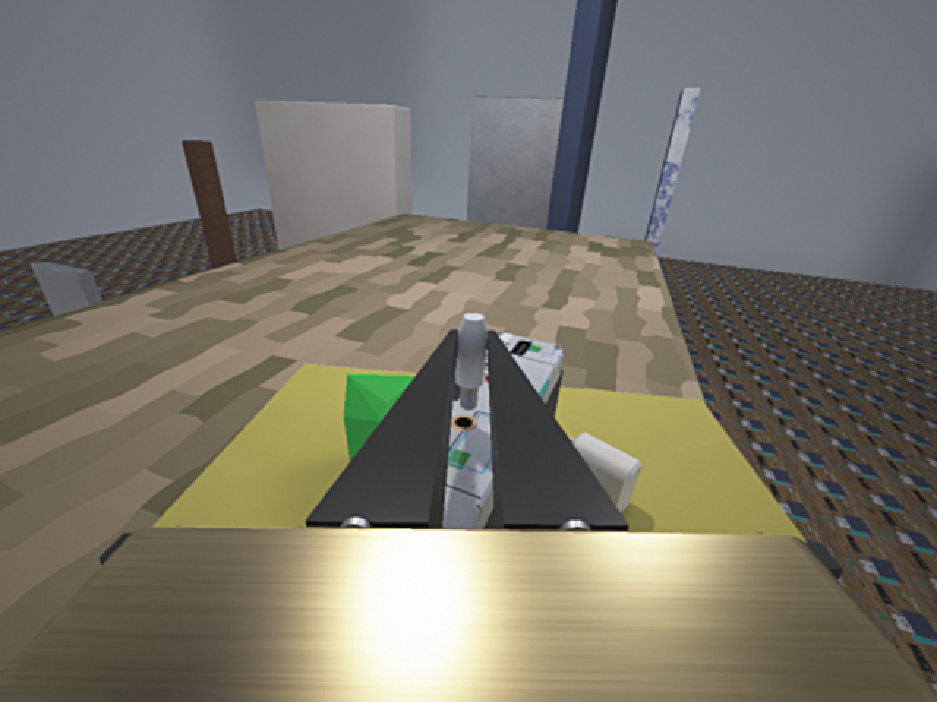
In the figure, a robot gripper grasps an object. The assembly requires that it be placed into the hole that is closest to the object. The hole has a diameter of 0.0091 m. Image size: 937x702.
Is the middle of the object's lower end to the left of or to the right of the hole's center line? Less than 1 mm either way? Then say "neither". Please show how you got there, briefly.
Tip at (468, 406), hole at (463, 422)
Gap along the axis ≈ 9.9 mm
Pushed straight in, it lands at (467, 423)
Its miss has a component of 3.5 px to the right
Scale that way ≈ 2.05 px/mm
Offset = 3.5 / 2.05 = 1.7 mm
Final answer: Right
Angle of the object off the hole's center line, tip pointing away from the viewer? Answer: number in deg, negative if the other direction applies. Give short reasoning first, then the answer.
If it were straight, the object would be seen about 55° from end-on
It's seen about 57° from end-on
Its back end leans 57 - 55 = 2° away from the viewer, so its tip points toward the viewer
Final answer: -2
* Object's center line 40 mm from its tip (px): (473, 329)
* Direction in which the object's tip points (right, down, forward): [-0.05, 0.90, 0.43]
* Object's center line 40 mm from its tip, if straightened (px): (473, 330)
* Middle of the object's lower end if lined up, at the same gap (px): (464, 405)
